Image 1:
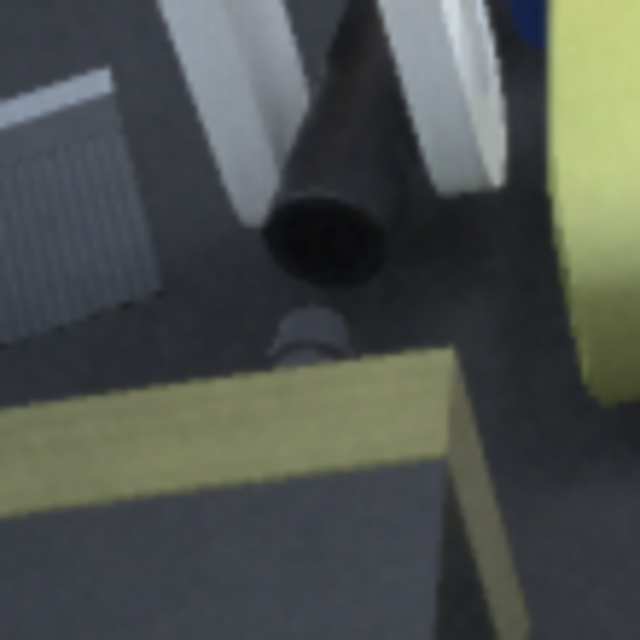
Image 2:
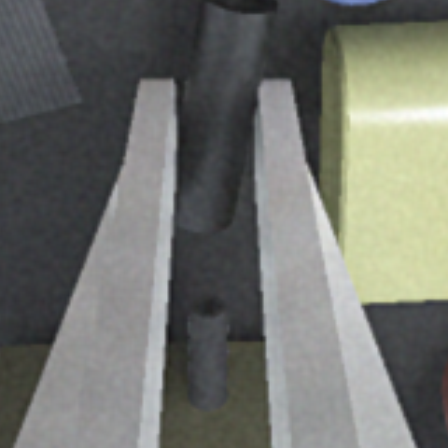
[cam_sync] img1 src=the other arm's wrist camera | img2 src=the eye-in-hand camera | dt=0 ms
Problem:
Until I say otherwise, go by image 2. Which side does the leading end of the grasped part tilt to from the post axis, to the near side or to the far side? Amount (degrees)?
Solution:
0°

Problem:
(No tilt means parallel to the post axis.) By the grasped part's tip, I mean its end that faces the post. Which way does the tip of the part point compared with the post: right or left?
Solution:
Left

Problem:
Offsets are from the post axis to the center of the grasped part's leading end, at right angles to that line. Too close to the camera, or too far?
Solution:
Too far.

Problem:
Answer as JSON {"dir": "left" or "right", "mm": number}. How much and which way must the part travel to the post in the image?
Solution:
{"dir": "right", "mm": 1.4}

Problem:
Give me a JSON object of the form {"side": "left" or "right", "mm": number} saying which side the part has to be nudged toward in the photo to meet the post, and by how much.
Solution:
{"side": "right", "mm": 1.4}

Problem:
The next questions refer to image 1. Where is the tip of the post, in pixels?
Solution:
(314, 333)

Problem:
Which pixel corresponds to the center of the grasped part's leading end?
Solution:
(324, 242)

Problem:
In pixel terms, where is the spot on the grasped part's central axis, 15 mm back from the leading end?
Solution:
(366, 122)

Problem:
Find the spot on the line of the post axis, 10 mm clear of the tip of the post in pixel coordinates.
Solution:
(325, 246)

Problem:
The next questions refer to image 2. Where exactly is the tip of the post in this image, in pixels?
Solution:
(208, 306)

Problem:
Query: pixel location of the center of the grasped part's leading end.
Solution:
(199, 213)

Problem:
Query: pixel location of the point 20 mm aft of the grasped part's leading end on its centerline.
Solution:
(221, 97)

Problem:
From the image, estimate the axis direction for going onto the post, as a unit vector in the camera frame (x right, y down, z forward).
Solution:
[-0.02, 0.87, 0.49]

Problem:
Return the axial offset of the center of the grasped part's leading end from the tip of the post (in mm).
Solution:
14.9

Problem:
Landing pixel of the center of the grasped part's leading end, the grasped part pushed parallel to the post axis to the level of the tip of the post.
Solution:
(199, 291)

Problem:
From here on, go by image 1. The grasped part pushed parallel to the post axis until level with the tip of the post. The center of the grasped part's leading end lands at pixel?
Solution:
(307, 370)
